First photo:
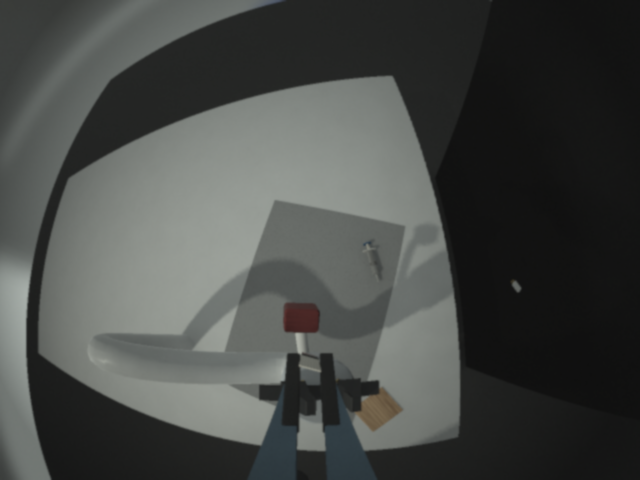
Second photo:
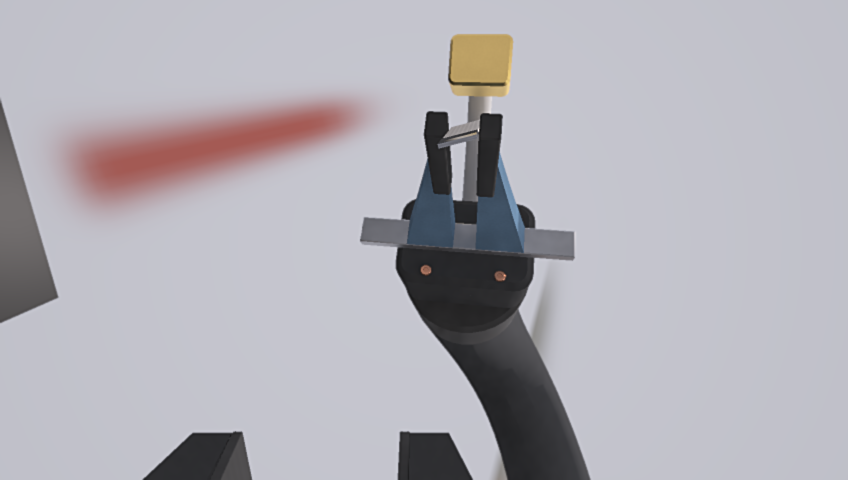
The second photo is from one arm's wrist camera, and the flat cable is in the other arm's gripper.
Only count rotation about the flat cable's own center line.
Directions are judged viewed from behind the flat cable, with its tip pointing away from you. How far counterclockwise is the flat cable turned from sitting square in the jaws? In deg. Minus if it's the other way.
-16.6

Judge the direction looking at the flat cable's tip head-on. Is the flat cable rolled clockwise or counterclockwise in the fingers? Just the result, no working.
Counterclockwise

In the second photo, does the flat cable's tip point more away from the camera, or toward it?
Toward
